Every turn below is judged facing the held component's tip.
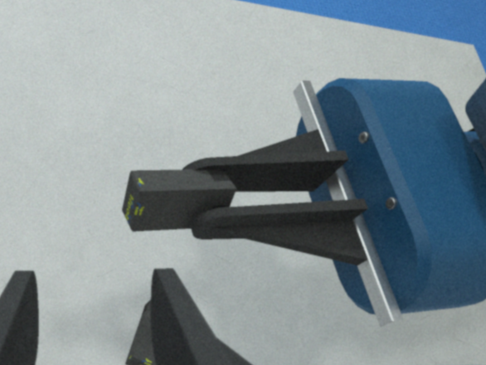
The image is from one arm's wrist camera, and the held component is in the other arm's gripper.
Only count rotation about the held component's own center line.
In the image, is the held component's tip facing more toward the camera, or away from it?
Toward

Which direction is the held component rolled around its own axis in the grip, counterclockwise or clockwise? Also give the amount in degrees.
23.4° counterclockwise

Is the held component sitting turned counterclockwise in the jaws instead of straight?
Yes
